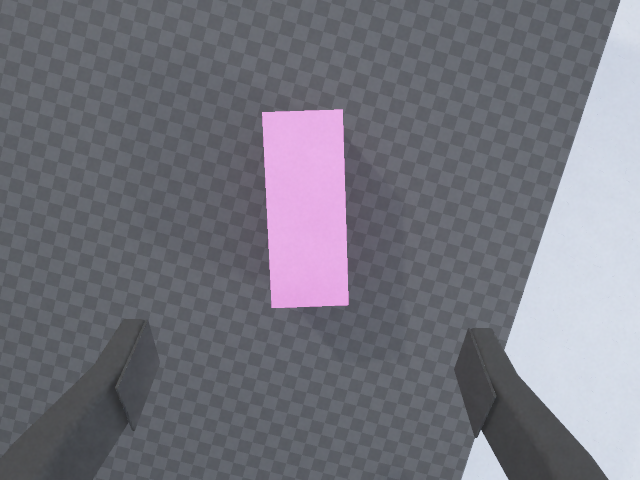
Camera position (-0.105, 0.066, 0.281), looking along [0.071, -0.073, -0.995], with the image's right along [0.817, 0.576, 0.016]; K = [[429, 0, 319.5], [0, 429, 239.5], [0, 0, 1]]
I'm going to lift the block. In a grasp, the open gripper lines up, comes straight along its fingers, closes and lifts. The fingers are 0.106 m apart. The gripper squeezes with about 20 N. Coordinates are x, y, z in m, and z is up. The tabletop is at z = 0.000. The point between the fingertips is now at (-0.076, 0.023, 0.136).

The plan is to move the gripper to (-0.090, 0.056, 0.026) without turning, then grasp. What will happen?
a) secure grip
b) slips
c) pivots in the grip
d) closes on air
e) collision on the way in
a

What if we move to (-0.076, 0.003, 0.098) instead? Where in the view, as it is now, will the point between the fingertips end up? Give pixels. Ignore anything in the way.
(283, 351)

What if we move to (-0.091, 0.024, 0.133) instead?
(277, 316)
